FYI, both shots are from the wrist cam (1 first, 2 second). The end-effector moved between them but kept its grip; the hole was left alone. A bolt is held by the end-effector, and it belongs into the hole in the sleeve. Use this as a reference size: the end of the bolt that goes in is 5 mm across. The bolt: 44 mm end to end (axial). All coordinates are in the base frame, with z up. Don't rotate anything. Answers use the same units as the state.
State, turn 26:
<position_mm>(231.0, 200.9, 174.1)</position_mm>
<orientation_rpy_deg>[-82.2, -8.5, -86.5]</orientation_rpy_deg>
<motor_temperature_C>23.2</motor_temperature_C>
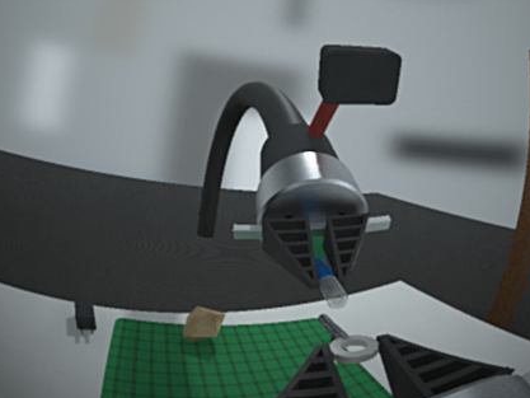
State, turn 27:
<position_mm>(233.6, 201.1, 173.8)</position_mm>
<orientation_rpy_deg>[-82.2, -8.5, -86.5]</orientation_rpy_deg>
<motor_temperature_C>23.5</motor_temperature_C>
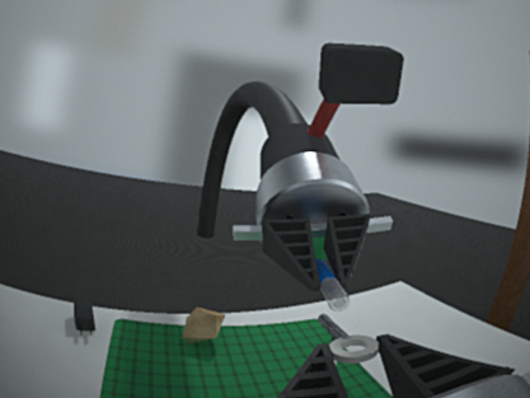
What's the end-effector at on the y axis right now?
201.1

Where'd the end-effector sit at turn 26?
(231.0, 200.9, 174.1)
